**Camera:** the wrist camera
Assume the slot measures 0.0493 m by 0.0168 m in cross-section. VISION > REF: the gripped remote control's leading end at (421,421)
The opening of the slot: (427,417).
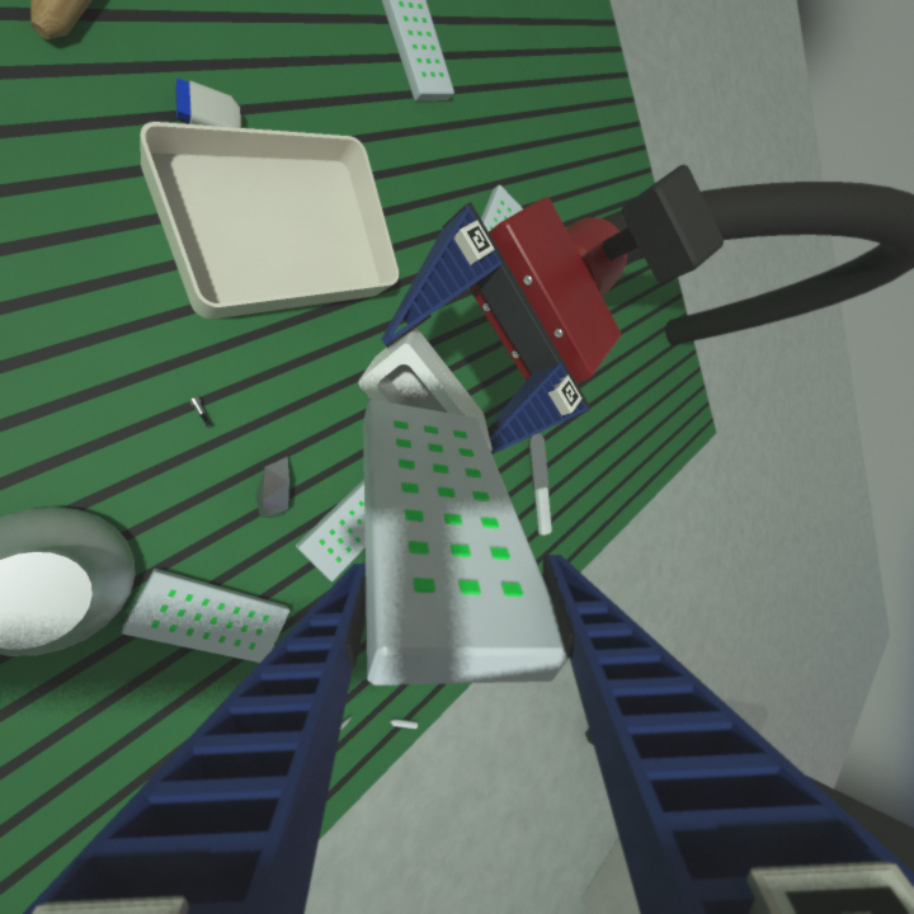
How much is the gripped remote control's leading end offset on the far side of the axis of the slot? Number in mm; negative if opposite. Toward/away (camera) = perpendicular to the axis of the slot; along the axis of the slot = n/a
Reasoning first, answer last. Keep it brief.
Tip at (421,421), slot at (427,417)
Gap along the axis ≈ 9.4 mm
Pushed straight in, it lands at (422,414)
Its miss has a component of 2.9 px toward the camera
Scale that way ≈ 2.22 px/mm
Offset = 2.9 / 2.22 = 1.3 mm
Final answer: -1.3
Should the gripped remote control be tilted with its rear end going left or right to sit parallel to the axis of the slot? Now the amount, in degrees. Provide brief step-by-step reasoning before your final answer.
Tip at (421,421)
50 mm back along its center line: (439,502)
If it were straight, that would be at (413,476)
The difference has a component of 29.1 px right
At about 3.2 px/mm, that's 29.1 / 3.2 = 9.1 mm
Its rear end leans asin(9.1 / 50) = 10° that way, so its tip points left
Final answer: Left, 10°
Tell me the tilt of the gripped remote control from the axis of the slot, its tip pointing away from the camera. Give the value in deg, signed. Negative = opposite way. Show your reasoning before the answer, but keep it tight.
Tip at (421,421)
50 mm back along its center line: (439,502)
If it were straight, that would be at (413,476)
The difference has a component of 24.9 px away from the camera
At about 2.82 px/mm, that's 24.9 / 2.82 = 8.8 mm
Its rear end leans asin(8.8 / 50) = 10° that way, so its tip points toward the camera
Final answer: -10
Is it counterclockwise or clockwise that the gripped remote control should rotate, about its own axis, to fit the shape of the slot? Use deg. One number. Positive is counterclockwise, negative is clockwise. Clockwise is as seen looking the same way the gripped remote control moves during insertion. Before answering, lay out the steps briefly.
Across its tip, its midline runs from (368,412) to (471,429)
Matched to the slot, that would run from (385,385) to (452,453)
So it's rolled about 37° counterclockwise
Final answer: -37
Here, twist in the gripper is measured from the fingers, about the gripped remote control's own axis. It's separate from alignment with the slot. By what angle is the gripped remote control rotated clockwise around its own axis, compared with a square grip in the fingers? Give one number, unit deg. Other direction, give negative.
19
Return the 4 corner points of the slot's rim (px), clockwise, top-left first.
(374,385), (405,360), (477,448), (447,469)
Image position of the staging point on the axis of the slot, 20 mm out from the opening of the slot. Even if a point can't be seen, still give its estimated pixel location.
(425,434)
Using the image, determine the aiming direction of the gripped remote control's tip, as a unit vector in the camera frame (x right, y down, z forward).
[-0.17, -0.58, 0.80]
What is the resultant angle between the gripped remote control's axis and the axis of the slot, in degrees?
15°
